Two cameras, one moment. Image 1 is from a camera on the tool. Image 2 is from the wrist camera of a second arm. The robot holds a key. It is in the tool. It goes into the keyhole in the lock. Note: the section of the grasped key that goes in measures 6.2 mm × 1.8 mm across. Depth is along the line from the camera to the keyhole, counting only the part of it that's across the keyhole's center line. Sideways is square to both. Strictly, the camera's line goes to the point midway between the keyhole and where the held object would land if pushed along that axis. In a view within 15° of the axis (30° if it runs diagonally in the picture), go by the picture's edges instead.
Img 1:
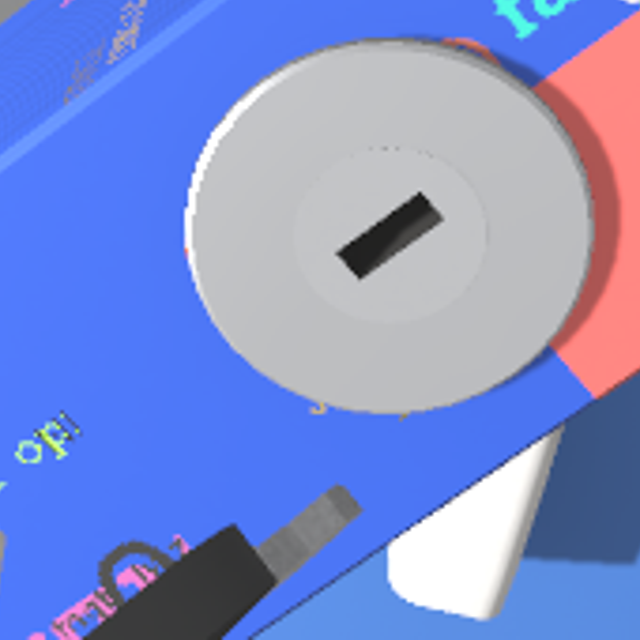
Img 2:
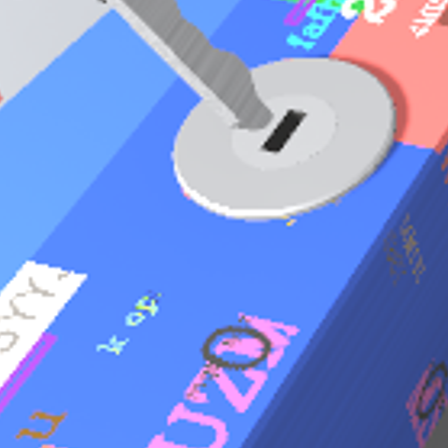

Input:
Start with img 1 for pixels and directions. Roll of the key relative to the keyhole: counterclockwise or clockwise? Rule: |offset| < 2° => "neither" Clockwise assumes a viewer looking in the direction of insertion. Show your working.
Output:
Across its tip, its midline runs from (331, 494) to (352, 521)
Matched to the keyhole, that would run from (333, 493) to (350, 522)
So it's rolled about 8° counterclockwise
Answer: Counterclockwise
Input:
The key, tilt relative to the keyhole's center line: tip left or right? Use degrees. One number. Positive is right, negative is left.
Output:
+18
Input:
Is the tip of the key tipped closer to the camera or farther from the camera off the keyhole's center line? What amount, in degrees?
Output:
Farther, 23°
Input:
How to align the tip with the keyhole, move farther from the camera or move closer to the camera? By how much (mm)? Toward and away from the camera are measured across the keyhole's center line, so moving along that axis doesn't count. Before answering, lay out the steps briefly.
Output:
Img 1: tip at (342, 507), keyhole at (390, 235)
Img 2: tip at (265, 123), keyhole at (284, 131)
Let g be the gap along the axis, d the offset away from img 1's camera, and s the offset to the right in img 1
s ≈ -3.6 mm
In img 1 it looks 14.9 mm out along the axis: 0.48 g + 0.88 d + 0.03 s = 14.9
In img 2 it looks 1.5 mm out along the axis: 0.73 g - 0.67 d + 0.13 s = 1.5
Solving: g = 12.2 mm, d = 10.4 mm
Answer: Closer, 10.4 mm
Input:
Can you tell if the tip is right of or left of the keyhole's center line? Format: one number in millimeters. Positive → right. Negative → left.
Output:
-3.6
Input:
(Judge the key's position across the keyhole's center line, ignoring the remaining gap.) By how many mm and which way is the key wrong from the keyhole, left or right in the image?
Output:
3.6 mm left
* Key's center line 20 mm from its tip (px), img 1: (211, 610)
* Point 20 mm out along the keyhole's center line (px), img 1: (404, 426)
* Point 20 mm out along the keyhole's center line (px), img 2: (240, 7)
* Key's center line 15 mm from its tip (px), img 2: (172, 26)
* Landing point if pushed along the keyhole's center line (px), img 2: (292, 197)
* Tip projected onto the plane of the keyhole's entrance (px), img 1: (339, 385)
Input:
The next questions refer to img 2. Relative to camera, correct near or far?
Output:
Far
